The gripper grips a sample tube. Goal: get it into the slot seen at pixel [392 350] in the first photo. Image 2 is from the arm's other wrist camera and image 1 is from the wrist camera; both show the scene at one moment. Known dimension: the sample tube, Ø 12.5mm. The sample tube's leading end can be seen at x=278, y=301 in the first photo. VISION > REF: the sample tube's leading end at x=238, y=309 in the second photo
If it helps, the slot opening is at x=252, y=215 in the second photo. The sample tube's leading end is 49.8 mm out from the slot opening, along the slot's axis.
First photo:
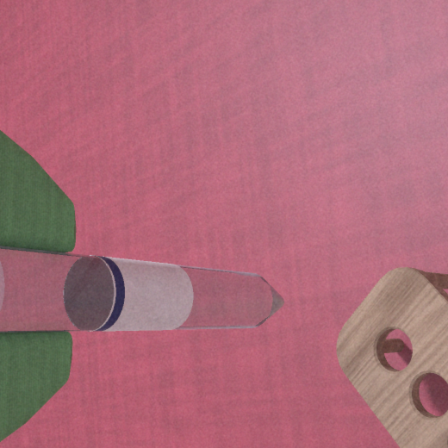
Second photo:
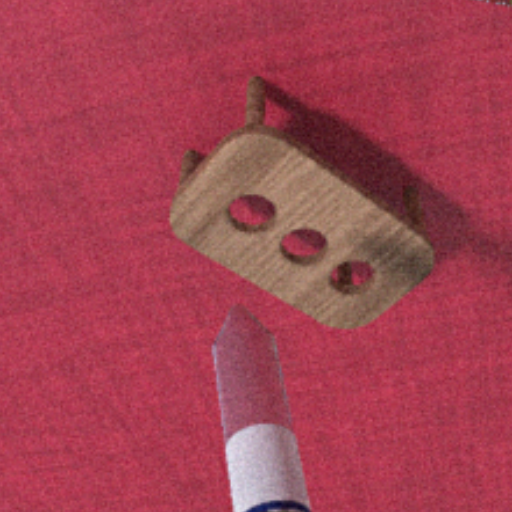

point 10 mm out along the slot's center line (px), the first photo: x=373, y=351
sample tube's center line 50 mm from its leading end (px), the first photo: x=109, y=294
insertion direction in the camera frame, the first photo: [0.63, 0.02, 0.77]
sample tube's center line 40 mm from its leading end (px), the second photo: x=264, y=463
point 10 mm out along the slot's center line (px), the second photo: x=251, y=239
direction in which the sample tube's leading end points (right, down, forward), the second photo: [-0.15, -0.71, 0.69]
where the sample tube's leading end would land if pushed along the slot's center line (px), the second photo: x=245, y=173
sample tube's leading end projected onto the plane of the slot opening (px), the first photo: x=393, y=304

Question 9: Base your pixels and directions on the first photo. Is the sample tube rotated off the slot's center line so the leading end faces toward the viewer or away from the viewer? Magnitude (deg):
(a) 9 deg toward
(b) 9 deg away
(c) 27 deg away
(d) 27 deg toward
b

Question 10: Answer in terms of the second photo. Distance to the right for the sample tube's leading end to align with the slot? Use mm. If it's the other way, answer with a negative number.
2.2

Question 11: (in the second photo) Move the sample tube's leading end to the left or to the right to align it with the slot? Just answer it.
right
